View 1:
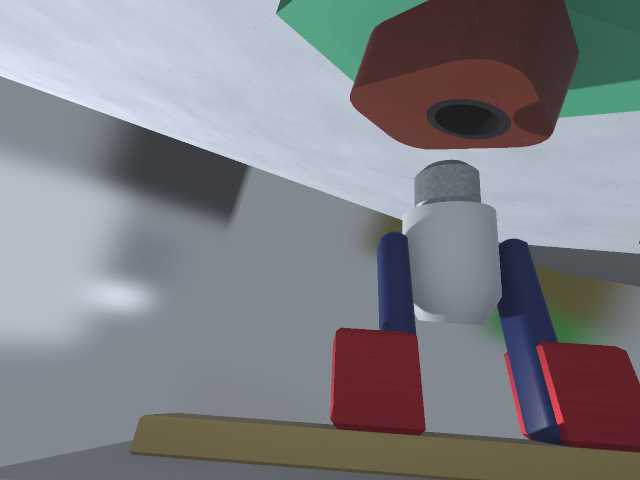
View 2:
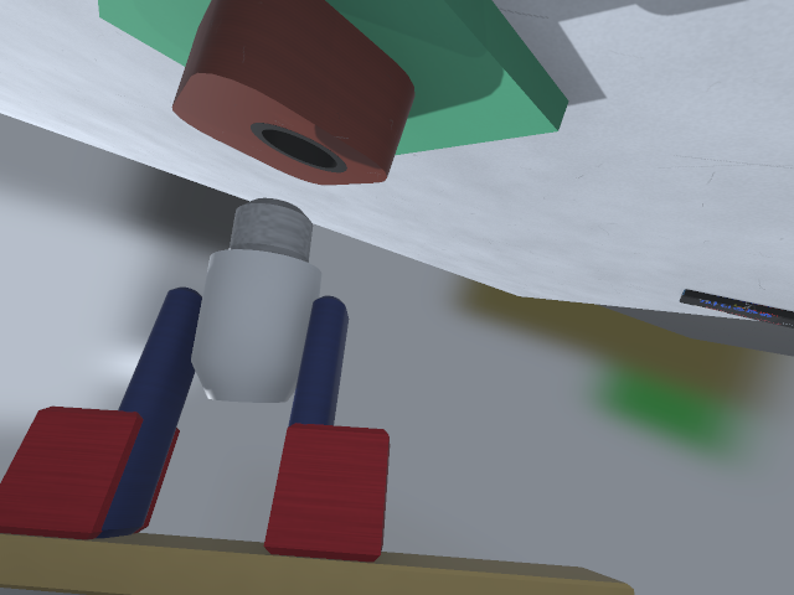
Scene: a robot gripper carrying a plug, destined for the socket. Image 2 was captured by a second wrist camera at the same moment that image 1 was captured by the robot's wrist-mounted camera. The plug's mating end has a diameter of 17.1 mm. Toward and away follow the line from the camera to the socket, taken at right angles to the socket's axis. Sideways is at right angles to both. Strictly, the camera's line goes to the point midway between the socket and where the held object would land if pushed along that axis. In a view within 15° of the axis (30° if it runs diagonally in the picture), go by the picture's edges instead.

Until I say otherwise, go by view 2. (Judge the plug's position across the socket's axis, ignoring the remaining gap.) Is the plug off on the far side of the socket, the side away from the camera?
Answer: Yes
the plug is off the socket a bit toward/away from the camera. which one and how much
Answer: away, 0.7 mm
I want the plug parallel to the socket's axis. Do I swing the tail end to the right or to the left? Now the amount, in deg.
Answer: 9° left
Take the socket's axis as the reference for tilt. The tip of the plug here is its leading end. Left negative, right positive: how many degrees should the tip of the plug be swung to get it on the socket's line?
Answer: 9°
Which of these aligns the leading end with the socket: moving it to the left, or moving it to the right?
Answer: Right
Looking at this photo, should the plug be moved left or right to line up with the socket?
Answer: It should be moved right.
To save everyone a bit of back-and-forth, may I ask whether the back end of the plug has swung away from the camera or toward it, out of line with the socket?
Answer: Toward
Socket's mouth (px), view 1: (466, 121)
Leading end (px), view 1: (445, 169)
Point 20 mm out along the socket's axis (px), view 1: (443, 187)
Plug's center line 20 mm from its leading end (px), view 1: (447, 237)
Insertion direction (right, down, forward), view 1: [0.32, -0.95, -0.01]
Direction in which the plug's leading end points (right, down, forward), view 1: [0.06, -0.97, 0.22]
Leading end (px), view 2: (276, 210)
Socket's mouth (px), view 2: (300, 150)
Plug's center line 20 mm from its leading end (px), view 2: (264, 293)
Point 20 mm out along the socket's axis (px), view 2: (272, 232)
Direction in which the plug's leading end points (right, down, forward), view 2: [0.06, -0.97, 0.22]
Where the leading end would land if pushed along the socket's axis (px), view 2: (297, 149)
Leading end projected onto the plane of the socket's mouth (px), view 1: (462, 120)
